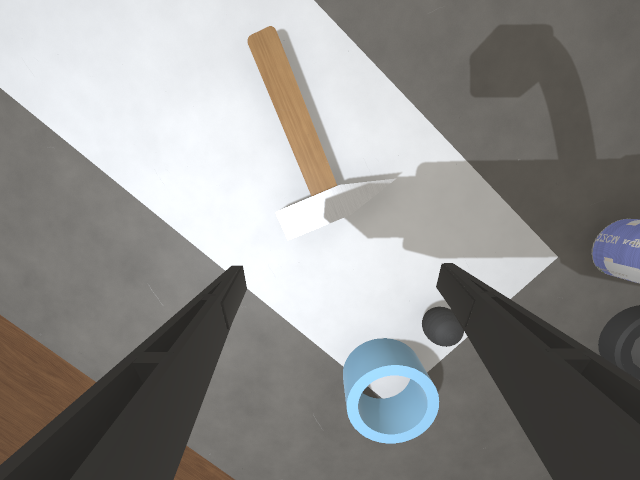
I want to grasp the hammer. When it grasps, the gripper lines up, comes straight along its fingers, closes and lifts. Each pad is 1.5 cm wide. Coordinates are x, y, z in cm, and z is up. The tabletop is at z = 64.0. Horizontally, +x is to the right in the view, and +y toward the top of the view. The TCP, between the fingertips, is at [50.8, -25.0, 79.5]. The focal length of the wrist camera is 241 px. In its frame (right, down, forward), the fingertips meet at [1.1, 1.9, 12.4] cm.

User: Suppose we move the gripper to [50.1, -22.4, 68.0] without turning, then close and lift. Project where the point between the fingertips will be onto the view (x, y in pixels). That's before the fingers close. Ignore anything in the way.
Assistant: [324, 210]

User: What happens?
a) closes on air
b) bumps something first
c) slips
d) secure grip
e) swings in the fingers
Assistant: a
